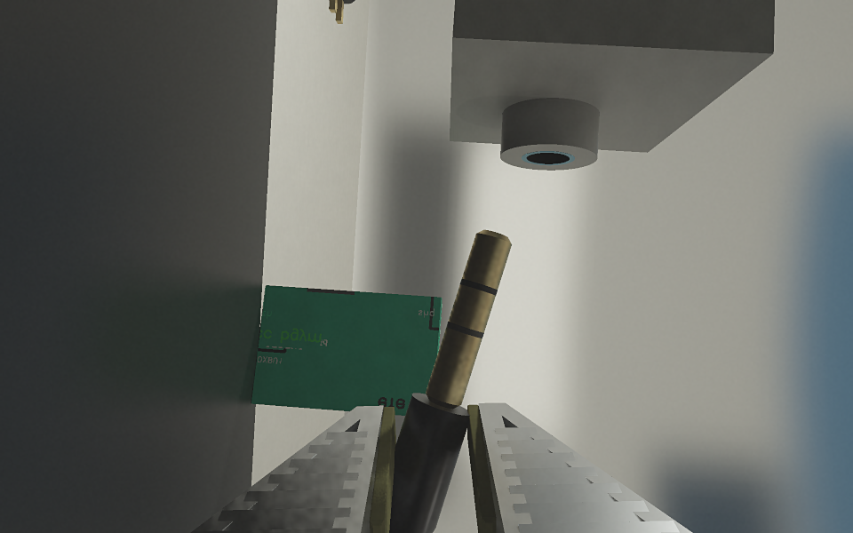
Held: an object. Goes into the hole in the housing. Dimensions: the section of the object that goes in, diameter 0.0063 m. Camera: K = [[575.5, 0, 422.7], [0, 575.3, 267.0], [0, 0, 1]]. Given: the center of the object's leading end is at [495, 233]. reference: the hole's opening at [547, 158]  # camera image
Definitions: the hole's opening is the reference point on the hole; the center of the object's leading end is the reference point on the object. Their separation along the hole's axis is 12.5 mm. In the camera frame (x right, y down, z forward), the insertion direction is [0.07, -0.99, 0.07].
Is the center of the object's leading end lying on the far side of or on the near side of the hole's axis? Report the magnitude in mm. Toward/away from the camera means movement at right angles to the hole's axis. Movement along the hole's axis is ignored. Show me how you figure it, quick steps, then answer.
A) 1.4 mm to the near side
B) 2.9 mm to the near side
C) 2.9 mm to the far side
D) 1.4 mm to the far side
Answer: Leading end at [495, 233], hole at [547, 158]
Gap along the axis ≈ 12.5 mm
Pushed straight in, it lands at [500, 161]
Its miss has a component of 4.6 px to the far side
Scale that way ≈ 1.6 px/mm
Offset = 4.6 / 1.6 = 2.9 mm
Answer: C

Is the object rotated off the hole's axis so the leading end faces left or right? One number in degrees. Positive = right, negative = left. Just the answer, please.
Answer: 14

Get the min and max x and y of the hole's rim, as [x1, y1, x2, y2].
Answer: [526, 152, 569, 163]

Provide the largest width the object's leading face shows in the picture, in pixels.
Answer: 26

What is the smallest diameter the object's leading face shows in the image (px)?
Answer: 4

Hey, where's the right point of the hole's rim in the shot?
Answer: [569, 158]

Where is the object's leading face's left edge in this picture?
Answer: [483, 230]

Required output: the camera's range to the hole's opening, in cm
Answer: 9.8 cm

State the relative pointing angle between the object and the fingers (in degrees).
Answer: 70

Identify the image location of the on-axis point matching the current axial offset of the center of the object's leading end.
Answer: [543, 233]
